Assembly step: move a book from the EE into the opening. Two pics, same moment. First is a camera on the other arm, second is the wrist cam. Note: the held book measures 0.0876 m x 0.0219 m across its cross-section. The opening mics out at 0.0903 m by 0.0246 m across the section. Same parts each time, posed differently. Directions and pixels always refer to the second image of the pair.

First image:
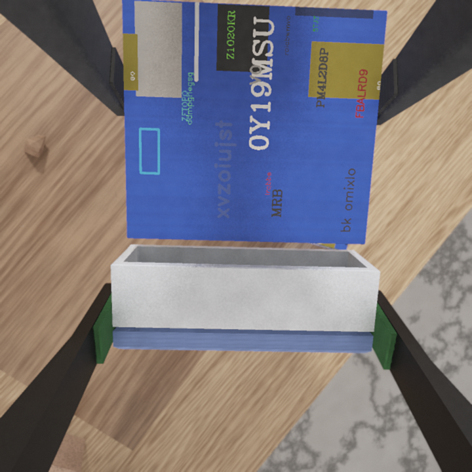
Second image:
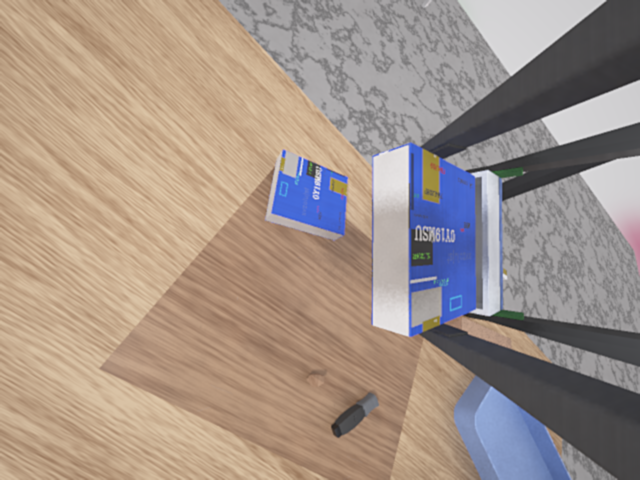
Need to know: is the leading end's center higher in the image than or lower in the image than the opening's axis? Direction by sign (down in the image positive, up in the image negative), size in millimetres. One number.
0.0
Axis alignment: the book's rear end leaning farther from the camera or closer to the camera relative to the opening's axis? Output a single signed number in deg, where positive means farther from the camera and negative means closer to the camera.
0
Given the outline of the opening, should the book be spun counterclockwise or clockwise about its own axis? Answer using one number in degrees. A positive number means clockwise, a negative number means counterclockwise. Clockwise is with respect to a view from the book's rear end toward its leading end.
0
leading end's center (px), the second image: (457, 242)
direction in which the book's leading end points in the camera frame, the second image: [0.77, 0.03, 0.64]

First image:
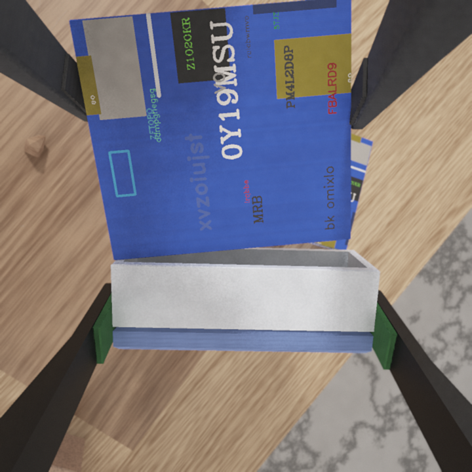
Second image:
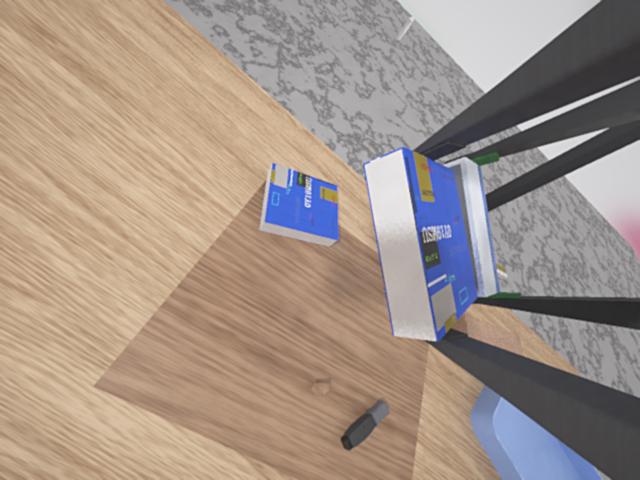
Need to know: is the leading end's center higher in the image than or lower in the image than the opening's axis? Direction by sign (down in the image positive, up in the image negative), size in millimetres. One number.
+5.1
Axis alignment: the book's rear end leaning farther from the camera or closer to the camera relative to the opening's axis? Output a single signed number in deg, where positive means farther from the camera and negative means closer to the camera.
-8
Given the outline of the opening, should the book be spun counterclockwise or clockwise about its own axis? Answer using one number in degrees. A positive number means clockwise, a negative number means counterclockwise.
0
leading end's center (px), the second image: (448, 235)
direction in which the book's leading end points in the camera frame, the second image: [0.68, -0.07, 0.73]
